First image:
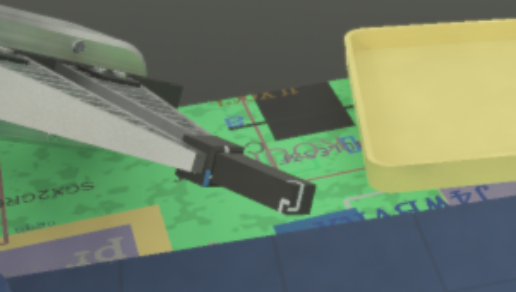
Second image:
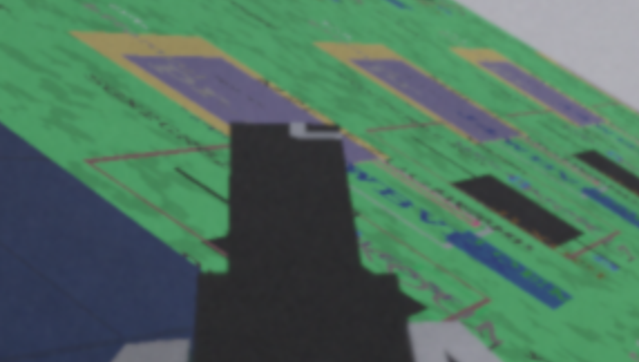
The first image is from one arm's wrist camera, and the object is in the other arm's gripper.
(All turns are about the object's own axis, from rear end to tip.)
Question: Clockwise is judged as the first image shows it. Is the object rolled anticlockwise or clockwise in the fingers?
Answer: anticlockwise
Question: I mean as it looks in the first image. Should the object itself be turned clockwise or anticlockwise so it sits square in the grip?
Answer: clockwise
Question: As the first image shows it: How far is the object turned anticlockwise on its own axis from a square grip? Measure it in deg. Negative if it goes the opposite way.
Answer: 5
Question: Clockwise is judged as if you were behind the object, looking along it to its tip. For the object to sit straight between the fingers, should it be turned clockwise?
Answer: no
